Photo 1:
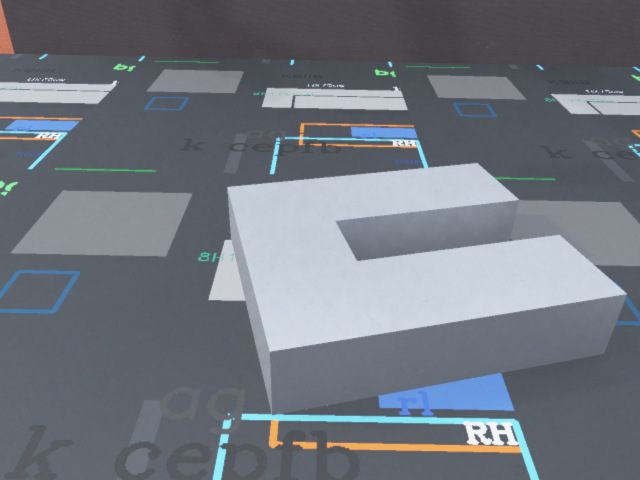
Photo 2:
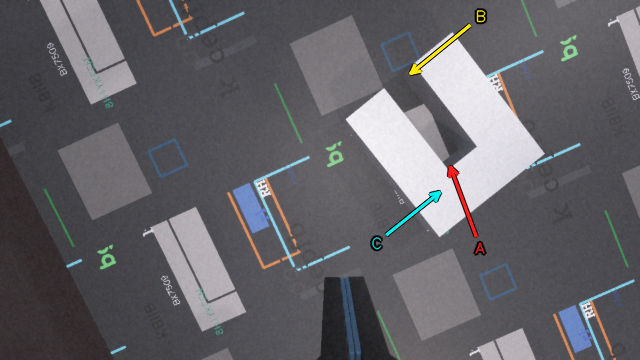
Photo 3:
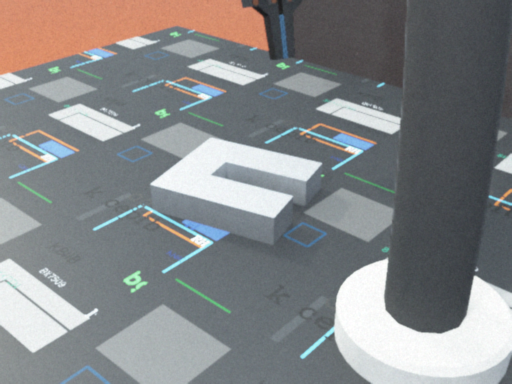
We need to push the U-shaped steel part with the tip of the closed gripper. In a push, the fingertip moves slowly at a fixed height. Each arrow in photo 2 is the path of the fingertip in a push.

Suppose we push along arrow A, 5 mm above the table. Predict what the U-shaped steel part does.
It slides along with almost no turn.
